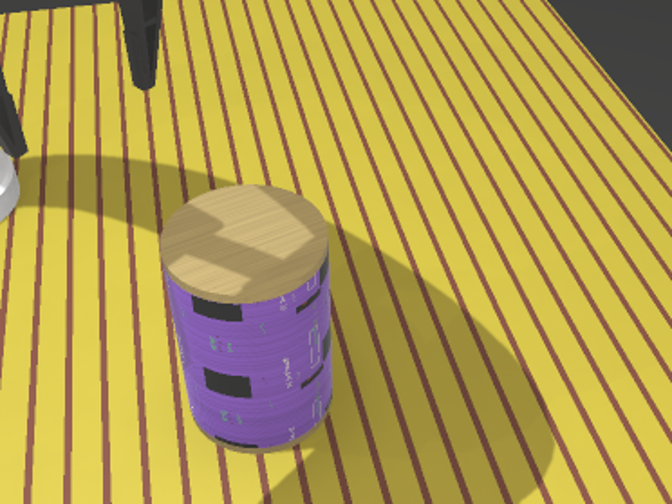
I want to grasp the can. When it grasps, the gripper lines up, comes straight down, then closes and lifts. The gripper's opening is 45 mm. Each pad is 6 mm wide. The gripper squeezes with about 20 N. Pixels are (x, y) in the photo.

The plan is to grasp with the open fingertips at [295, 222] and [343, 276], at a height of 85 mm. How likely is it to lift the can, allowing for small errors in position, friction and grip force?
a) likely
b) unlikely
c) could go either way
b
